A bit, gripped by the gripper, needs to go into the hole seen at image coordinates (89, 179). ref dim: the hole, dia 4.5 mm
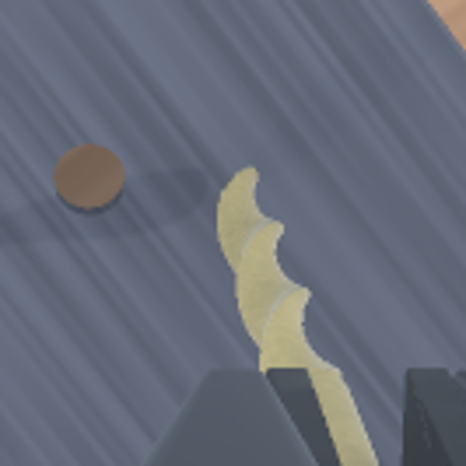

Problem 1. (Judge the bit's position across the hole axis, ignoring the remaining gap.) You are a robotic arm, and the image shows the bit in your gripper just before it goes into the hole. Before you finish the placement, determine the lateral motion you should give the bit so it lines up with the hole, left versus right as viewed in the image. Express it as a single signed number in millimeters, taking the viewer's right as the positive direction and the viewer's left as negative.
-9 mm
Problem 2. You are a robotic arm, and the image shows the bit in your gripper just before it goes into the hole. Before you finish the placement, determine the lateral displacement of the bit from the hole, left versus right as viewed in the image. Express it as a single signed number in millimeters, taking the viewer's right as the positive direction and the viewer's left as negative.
+9 mm
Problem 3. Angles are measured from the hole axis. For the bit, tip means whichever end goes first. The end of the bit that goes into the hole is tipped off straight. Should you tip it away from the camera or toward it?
away
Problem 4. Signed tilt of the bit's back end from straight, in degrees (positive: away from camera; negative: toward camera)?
+3°
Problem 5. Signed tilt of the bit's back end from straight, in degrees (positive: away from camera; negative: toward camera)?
+3°
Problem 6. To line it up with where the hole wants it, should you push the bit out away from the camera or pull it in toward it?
Pull in
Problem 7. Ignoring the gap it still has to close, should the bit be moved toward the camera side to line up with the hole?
Yes
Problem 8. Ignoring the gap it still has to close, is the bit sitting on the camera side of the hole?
No
